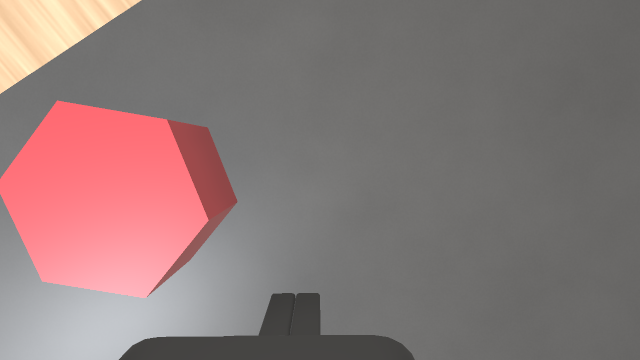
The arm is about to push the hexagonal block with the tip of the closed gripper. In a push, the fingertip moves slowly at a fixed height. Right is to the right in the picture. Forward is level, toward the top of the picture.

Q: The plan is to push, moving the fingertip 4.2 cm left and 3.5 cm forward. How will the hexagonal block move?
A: It slides along with almost no turn.

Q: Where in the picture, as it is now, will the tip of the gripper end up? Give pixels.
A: (186, 224)

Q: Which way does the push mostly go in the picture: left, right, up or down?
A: left
